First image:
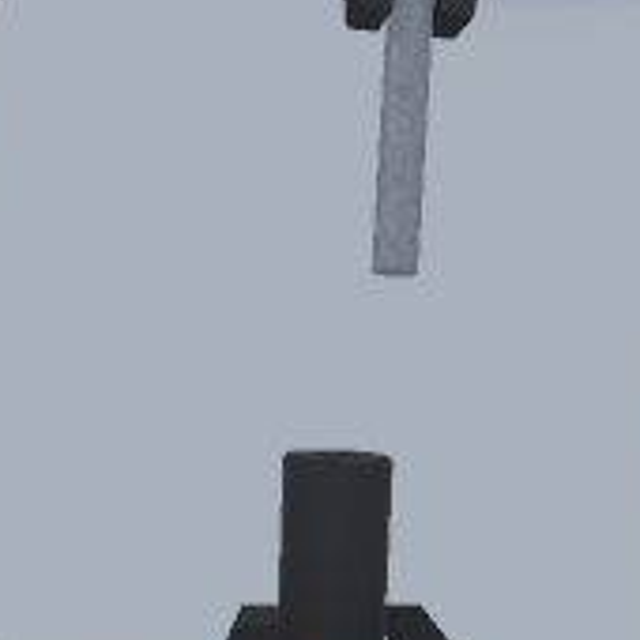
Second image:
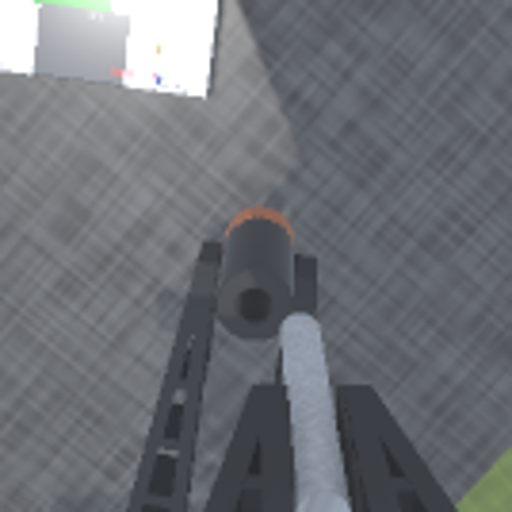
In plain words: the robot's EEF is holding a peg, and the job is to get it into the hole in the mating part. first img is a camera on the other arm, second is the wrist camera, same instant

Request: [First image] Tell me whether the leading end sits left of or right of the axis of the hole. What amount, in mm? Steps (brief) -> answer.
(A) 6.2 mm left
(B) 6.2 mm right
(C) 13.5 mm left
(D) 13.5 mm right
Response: Leading end at (394, 273), hole at (338, 454)
Gap along the axis ≈ 23.4 mm
Pushed straight in, it lands at (386, 451)
Its miss has a component of 47.9 px right
Scale that way ≈ 7.72 px/mm
Offset = 47.9 / 7.72 = 6.2 mm
=> B

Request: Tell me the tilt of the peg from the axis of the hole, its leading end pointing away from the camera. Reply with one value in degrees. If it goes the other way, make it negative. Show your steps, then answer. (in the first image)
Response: Leading end at (394, 273)
30 mm back along its center line: (408, 43)
If it were straight, that would be at (405, 36)
The difference has a component of 5.6 px farther from the camera
At about 2.06 px/mm, that's 5.6 / 2.06 = 2.7 mm
Its back end leans asin(2.7 / 30) = 5° that way, so its leading end points closer to the camera
=> -5

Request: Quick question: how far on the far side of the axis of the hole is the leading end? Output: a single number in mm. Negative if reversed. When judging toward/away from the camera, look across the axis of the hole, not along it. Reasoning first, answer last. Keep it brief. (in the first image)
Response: The first image: leading end at (394, 273), hole at (338, 454)
The second image: leading end at (300, 331), hole at (254, 306)
Let g be the gap along the axis, d the offset away from the first image's camera, and s the offset to the right in the first image
s ≈ 6.2 mm
In the first image it looks 24.1 mm out along the axis: 0.99 g + 0.1 d = 24.1
In the second image it looks 3.4 mm out along the axis: 0.4 g - 0.91 d + 0.14 s = 3.4
Solving: g = 23.6 mm, d = 7.6 mm
=> 7.6
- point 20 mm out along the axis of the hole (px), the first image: (344, 295)
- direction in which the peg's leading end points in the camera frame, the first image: [-0.06, 1.00, 0.01]
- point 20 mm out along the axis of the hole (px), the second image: (250, 356)
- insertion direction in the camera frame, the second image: [0.03, -0.31, 0.95]
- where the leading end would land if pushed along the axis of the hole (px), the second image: (299, 274)
